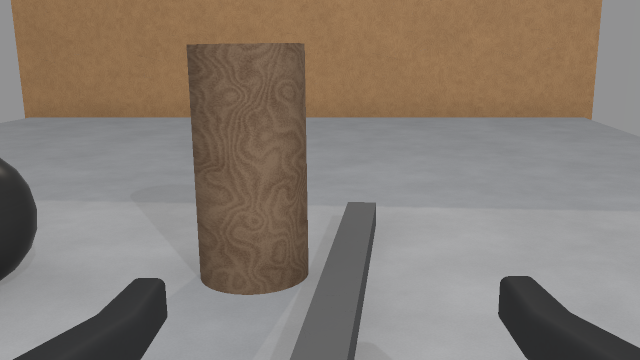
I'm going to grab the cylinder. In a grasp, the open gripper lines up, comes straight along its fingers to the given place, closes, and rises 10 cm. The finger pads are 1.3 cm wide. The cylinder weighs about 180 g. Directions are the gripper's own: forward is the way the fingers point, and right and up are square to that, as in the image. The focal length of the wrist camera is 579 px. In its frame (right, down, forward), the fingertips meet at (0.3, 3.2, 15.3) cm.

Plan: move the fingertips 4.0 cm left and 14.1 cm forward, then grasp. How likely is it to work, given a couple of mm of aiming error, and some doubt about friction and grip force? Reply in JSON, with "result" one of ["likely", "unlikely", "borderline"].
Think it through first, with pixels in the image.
Open fingertips: (165, 183) and (339, 182)
Their height above the table: 5.1 cm
Way in: clear.
The fingers overlap it by 2.1 cm from their tips.
Width at the pads: 5.4 cm
Once gripped, the pads press on it about 15° from head-on.
Weight: about 180 g
Center of mass: (250, 163)
The pads can hold that.
Answer: {"result": "likely"}

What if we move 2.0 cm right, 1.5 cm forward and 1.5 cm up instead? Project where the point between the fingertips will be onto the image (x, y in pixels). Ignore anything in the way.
(403, 228)

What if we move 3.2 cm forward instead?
(331, 257)

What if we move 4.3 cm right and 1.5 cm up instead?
(496, 246)

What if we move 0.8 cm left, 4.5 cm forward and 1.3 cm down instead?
(309, 278)

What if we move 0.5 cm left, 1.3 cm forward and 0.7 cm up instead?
(312, 258)
